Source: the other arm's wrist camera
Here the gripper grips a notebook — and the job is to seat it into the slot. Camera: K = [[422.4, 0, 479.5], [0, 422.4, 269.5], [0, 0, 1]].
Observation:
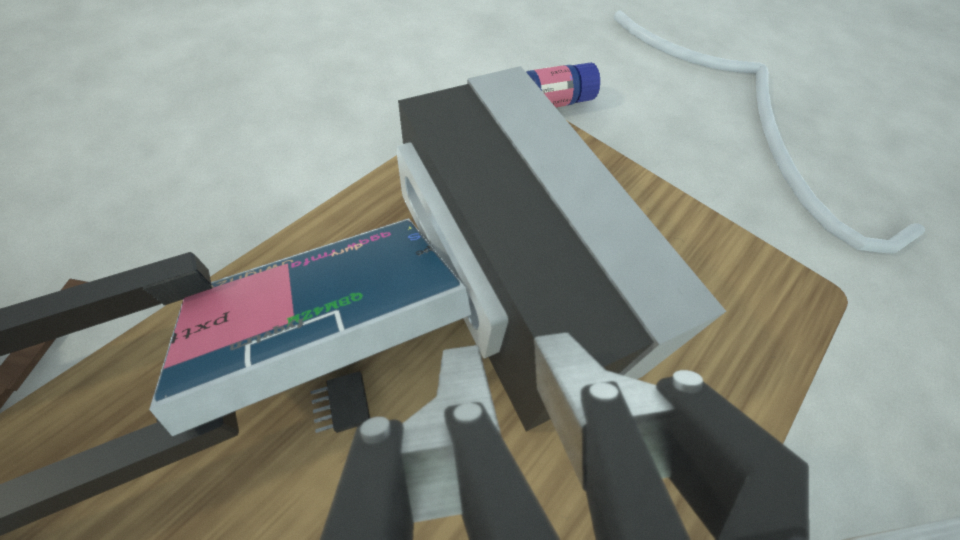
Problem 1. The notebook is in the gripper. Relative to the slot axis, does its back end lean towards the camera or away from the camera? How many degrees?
0°
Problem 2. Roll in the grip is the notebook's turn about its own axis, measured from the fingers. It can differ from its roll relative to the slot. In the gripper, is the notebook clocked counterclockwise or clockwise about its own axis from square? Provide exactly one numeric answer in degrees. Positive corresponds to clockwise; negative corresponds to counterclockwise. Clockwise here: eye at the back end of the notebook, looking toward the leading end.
-29
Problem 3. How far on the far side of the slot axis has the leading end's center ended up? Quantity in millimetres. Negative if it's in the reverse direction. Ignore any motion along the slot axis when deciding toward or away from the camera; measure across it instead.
6.6
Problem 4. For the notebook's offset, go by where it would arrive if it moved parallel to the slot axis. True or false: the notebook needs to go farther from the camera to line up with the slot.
False
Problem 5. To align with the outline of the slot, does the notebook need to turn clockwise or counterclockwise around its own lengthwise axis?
Clockwise
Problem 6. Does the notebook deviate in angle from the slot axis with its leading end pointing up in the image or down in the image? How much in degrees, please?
0°
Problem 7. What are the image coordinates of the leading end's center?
(435, 259)
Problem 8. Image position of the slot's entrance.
(438, 247)
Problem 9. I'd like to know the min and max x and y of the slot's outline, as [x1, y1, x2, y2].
[403, 170, 479, 334]
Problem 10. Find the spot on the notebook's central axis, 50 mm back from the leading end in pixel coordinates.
(303, 306)
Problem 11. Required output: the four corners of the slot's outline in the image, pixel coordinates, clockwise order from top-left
(403, 170), (479, 315), (476, 334), (407, 196)
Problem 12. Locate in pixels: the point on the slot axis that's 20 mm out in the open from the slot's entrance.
(386, 266)
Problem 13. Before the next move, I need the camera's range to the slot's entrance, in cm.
15.7 cm
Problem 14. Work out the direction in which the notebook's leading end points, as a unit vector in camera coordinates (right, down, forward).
[0.90, -0.34, 0.28]
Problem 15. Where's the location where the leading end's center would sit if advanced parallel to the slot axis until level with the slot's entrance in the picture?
(438, 258)
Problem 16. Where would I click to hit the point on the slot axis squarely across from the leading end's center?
(435, 249)
